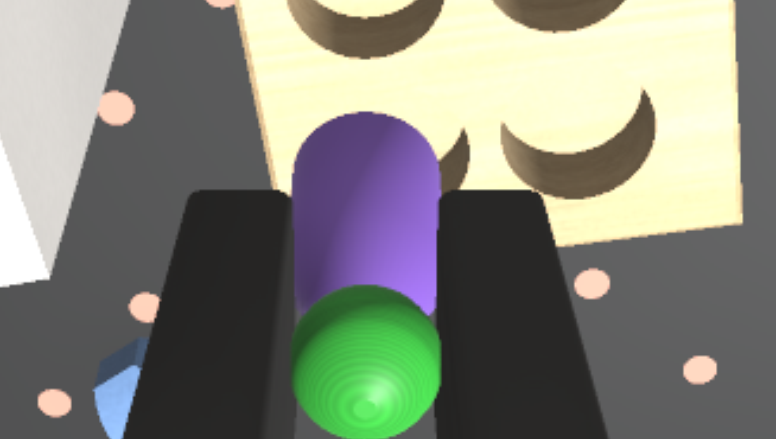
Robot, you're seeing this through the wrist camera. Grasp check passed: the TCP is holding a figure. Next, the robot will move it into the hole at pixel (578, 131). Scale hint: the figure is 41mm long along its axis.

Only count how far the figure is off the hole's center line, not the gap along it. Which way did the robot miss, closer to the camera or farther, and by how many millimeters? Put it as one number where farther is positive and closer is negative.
-4.0 mm
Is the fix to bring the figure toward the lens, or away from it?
Away from the lens, 4.0 mm.
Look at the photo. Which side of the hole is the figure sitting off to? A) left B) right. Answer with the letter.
A
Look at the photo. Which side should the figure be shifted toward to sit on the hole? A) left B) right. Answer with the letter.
B
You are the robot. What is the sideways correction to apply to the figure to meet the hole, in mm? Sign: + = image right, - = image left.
+23.5 mm
